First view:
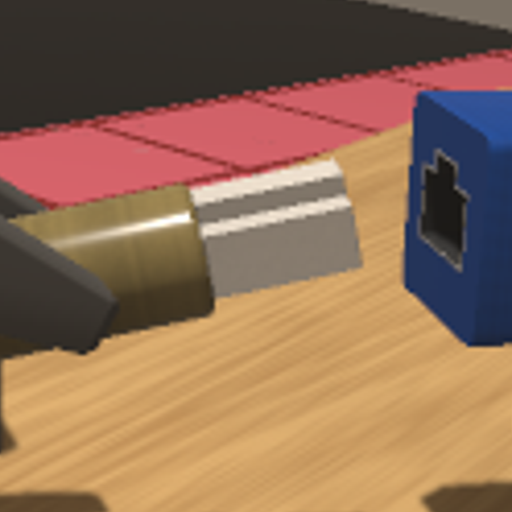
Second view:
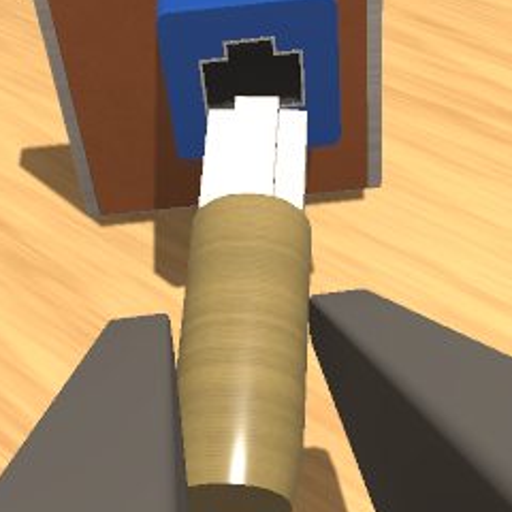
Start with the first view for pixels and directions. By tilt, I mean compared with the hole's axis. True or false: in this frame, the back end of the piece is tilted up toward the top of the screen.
False
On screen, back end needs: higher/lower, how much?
Higher, 10°
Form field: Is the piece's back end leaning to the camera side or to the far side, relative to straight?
The back end leans 11° to the far side.
